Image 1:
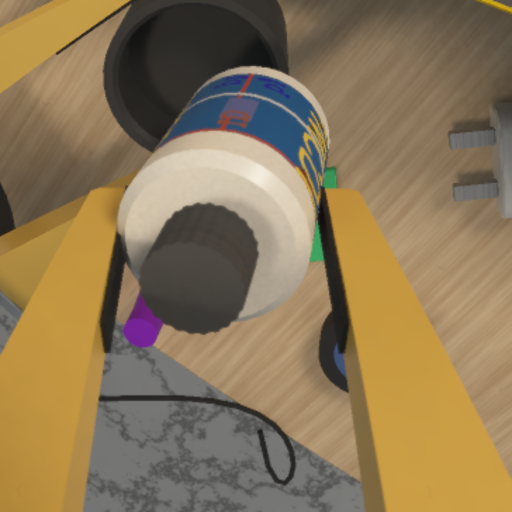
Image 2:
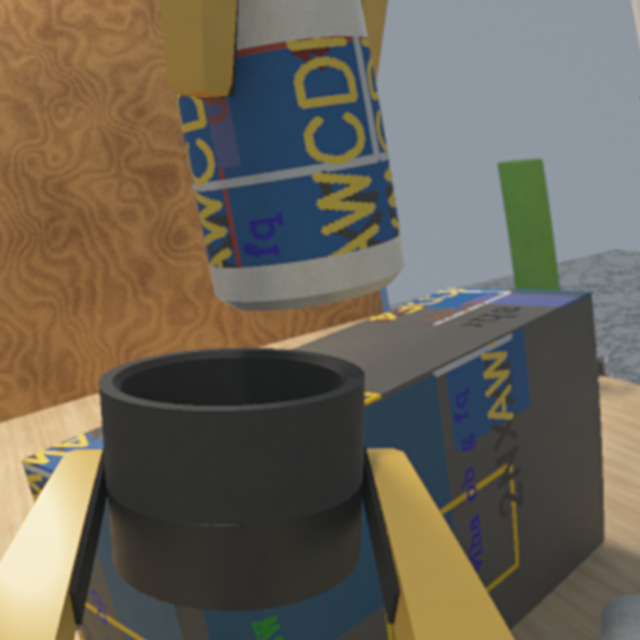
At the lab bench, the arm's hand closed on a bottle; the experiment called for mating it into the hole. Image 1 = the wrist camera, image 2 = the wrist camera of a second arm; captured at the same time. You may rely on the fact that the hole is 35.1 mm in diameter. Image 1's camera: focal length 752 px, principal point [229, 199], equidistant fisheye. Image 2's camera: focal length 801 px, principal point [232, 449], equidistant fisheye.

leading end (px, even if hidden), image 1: [256, 134]
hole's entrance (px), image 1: [195, 82]
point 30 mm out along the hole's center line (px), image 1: [180, 147]
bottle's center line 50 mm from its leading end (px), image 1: [206, 254]
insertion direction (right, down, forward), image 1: [0.05, -0.53, 0.84]
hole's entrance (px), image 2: [231, 373]
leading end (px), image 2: [311, 288]
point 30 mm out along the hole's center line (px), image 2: [226, 179]
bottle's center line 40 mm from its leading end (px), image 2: [267, 44]
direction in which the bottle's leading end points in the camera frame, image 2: [0.19, 0.91, 0.36]
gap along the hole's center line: 12 mm
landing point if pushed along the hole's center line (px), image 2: [312, 361]
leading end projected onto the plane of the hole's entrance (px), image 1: [257, 109]
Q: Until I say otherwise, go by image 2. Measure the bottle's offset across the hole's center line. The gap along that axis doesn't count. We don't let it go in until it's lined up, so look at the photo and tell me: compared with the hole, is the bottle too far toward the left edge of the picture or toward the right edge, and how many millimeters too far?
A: Toward the right edge, 13 mm
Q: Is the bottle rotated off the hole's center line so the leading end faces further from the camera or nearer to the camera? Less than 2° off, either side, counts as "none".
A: further
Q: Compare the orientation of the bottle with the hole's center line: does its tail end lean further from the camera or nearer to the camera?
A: nearer
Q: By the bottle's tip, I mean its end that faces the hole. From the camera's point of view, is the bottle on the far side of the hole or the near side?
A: The far side
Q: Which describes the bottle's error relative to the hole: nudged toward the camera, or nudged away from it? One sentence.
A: It's nudged away from the camera.
